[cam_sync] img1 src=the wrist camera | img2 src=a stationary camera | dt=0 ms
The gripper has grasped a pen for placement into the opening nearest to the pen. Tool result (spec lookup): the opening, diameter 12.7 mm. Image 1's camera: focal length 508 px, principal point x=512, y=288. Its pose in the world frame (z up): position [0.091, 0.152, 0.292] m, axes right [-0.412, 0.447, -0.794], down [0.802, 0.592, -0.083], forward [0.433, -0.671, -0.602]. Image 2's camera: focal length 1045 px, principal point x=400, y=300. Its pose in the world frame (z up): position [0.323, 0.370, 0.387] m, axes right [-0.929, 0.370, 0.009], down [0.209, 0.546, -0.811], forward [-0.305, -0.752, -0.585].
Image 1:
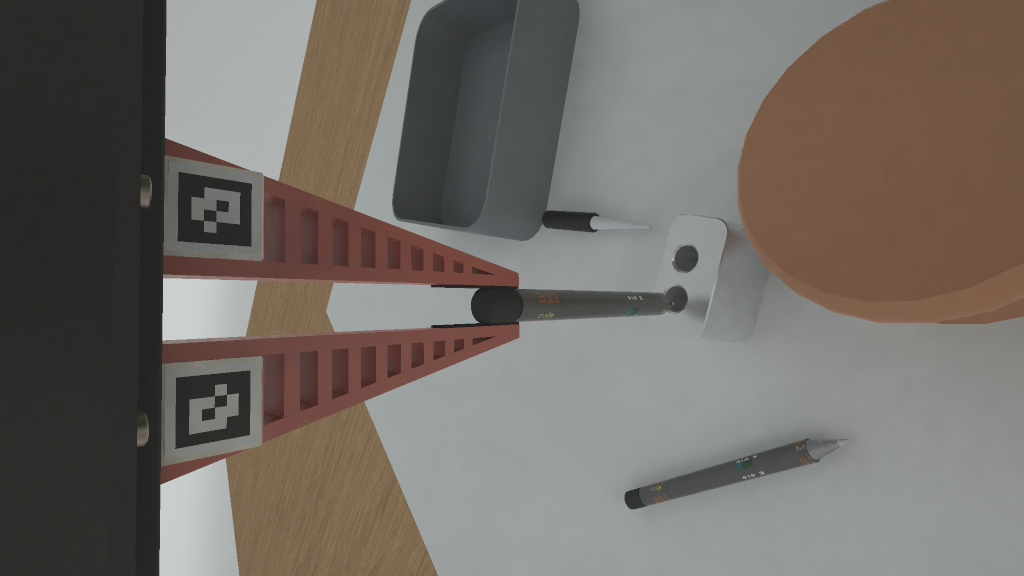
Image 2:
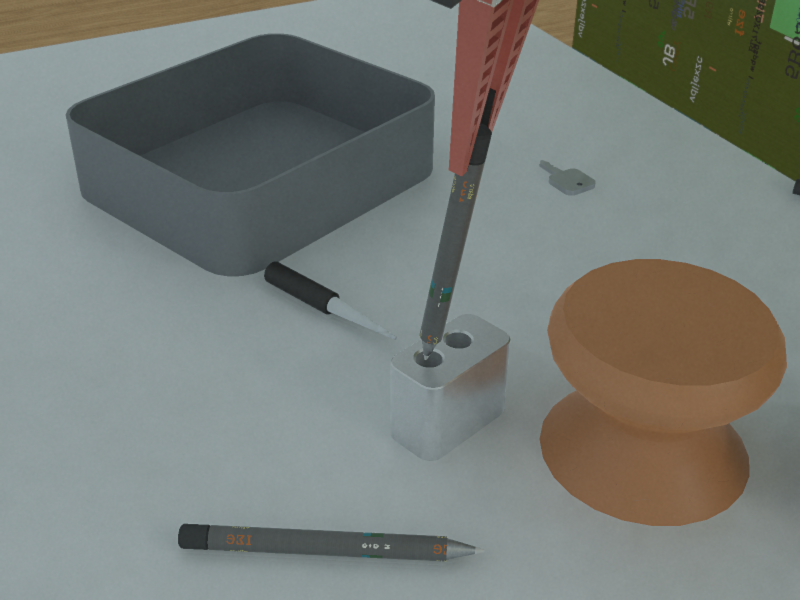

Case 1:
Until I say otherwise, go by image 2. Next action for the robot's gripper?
Tilt the pen's back end 8° to the left and 9° further from the camera, pivoting on its leading end. Move the pen 1.6 mm to the right and 1.8 mm further from the camera. Then slide it straight in.
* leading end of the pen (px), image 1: x=673, y=303
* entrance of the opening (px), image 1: x=674, y=298
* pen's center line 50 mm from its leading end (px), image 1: x=620, y=304
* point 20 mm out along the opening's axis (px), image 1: x=648, y=295
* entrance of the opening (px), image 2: x=429, y=357
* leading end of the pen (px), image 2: x=425, y=359
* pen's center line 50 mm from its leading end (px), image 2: x=443, y=281
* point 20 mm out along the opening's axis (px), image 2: x=430, y=323
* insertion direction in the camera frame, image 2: [-0.01, 0.81, 0.58]
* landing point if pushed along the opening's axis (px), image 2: x=425, y=359
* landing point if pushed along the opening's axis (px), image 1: x=673, y=303
